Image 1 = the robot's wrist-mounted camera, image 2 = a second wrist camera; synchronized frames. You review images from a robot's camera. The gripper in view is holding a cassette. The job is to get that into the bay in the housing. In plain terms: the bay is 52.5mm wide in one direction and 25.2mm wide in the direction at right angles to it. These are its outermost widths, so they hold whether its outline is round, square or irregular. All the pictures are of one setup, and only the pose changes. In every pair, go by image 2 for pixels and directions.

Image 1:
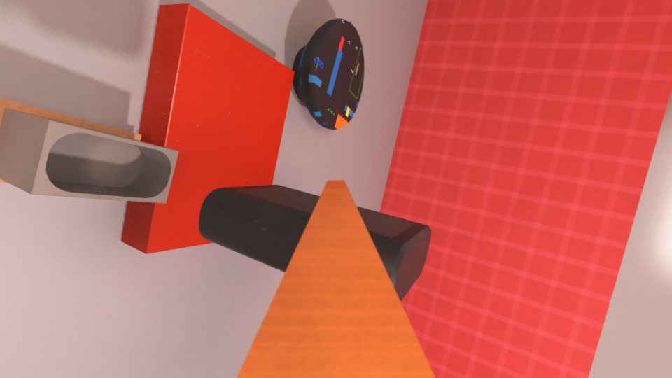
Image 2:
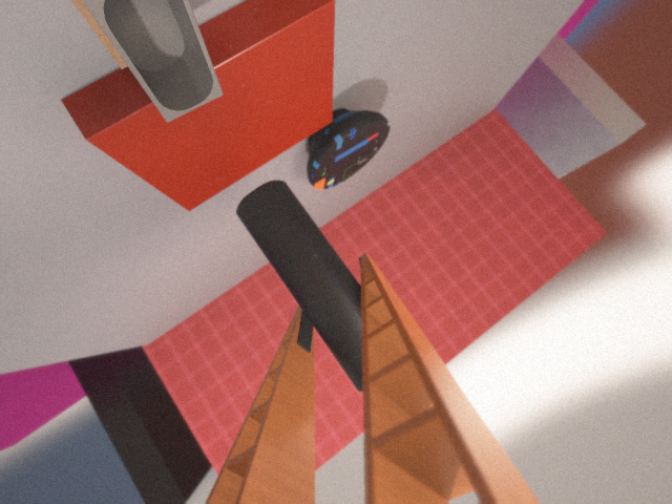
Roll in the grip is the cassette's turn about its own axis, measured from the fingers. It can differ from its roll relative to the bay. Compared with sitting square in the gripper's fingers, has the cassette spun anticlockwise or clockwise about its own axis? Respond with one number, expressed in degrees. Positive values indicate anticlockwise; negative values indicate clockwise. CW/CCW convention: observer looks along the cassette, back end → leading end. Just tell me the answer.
-21

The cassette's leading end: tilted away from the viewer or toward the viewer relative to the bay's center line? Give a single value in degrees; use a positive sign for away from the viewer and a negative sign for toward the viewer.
0

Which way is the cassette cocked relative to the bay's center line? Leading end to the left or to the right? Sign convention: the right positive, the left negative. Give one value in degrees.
0

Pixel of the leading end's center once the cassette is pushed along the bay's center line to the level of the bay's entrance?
x=179, y=80

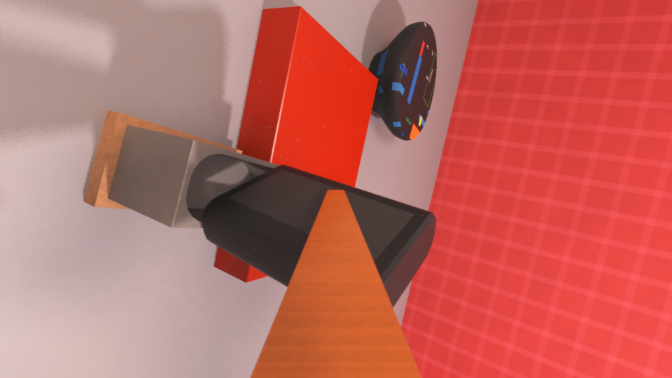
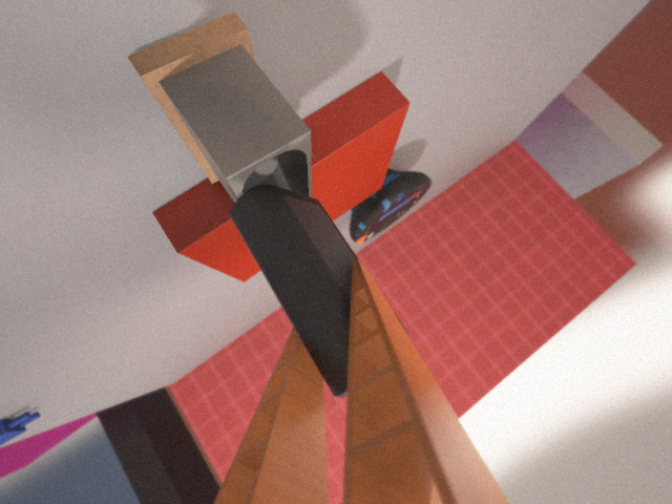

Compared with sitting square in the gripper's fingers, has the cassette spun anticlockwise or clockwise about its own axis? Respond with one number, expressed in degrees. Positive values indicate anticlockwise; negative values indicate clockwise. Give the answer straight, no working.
2

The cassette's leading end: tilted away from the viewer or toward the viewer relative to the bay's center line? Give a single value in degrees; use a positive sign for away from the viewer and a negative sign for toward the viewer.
2

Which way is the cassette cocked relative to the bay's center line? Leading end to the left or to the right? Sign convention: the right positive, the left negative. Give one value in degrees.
3

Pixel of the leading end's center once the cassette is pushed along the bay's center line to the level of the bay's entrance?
x=277, y=203

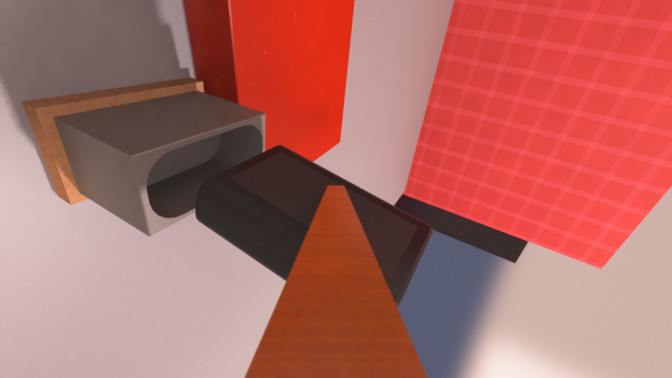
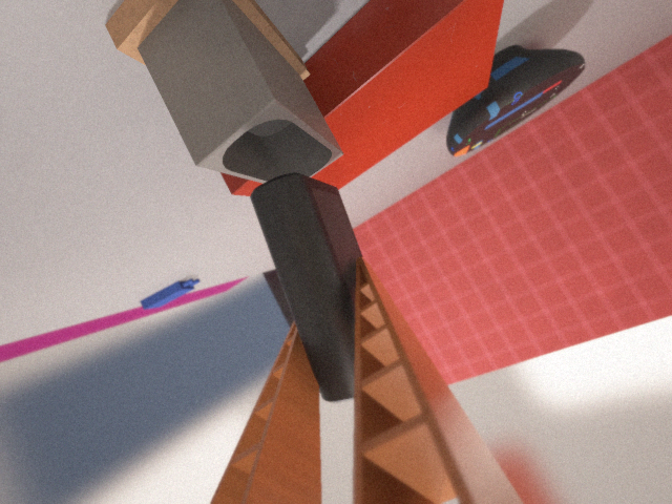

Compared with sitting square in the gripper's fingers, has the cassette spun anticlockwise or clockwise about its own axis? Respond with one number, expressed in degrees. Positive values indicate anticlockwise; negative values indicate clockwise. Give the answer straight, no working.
0

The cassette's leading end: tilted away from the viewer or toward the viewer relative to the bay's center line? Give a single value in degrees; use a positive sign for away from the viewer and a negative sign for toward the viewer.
-4

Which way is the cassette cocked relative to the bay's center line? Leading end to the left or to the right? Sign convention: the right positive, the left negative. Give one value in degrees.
8

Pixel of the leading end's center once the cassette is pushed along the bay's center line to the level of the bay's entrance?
x=285, y=165

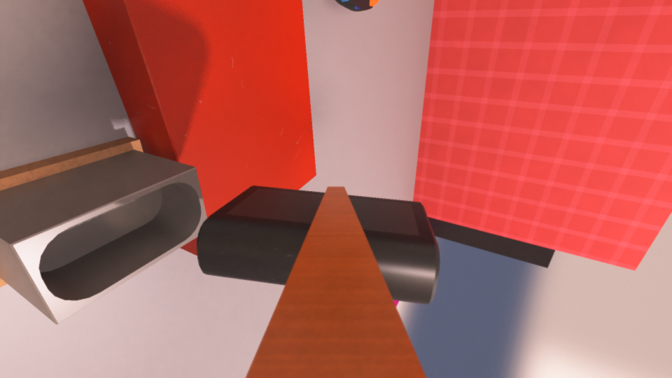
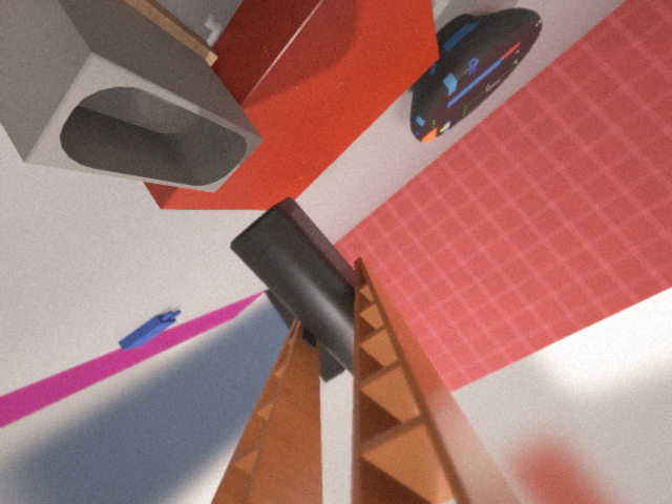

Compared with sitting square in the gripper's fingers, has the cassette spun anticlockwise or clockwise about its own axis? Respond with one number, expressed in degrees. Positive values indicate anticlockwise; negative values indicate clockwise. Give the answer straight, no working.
-10

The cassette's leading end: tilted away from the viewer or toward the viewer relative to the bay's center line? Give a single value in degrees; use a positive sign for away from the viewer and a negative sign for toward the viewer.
-19

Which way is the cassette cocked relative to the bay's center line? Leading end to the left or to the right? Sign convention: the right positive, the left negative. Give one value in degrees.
-8

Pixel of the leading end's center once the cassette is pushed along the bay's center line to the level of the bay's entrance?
x=225, y=161

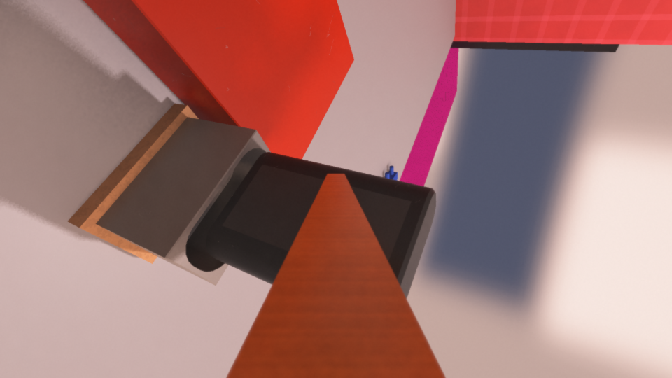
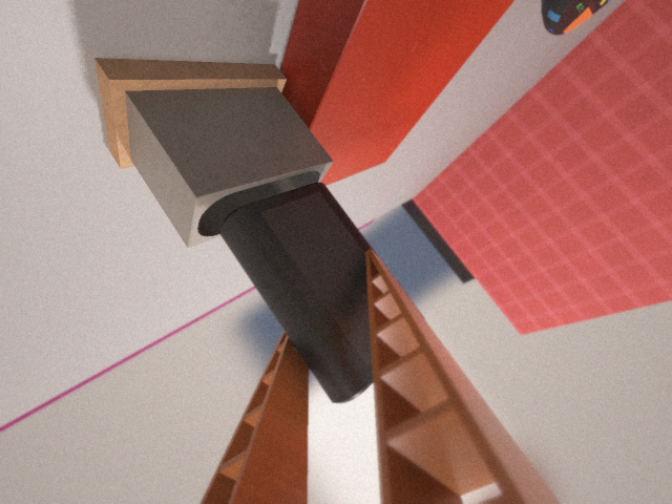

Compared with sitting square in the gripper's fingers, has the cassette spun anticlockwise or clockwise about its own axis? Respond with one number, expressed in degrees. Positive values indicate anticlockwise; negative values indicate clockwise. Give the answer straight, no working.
32

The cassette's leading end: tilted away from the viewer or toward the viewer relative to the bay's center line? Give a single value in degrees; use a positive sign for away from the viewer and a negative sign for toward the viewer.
0

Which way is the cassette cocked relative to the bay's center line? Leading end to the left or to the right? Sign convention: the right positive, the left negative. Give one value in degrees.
0

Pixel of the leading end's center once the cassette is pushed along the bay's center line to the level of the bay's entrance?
x=271, y=200
